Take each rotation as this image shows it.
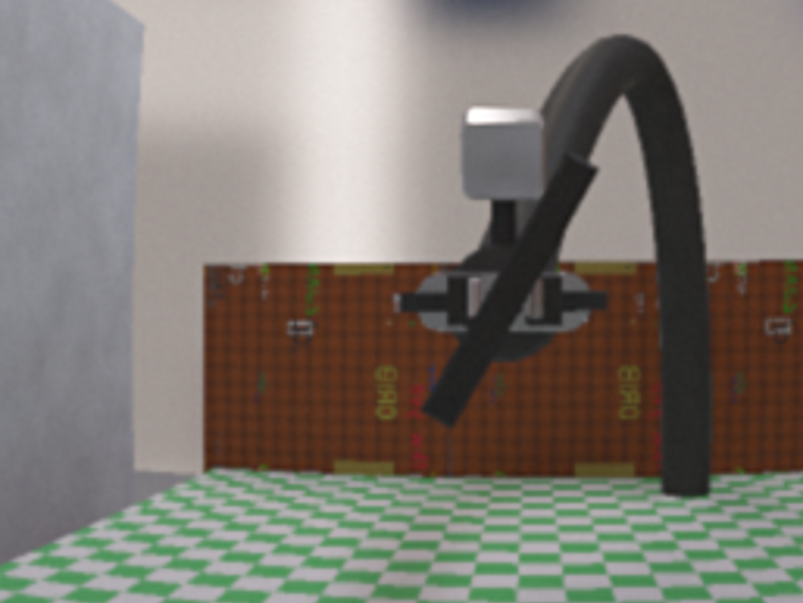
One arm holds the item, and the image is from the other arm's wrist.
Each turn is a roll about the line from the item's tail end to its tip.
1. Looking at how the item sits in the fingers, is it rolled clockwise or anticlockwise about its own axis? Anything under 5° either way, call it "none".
clockwise
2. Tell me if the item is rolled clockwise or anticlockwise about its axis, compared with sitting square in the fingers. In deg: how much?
clockwise, 30°
